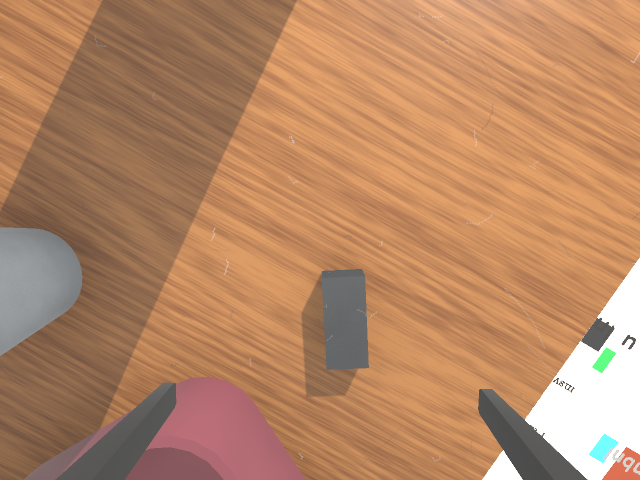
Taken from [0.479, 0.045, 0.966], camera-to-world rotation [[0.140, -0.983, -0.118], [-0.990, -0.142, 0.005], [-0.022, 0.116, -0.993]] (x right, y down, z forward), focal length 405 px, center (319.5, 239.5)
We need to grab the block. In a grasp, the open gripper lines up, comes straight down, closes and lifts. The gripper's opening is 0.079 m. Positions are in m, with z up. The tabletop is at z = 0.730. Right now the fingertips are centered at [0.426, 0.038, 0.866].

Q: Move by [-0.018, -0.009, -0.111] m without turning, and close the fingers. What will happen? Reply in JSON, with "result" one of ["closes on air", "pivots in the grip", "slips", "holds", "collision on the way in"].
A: {"result": "closes on air"}
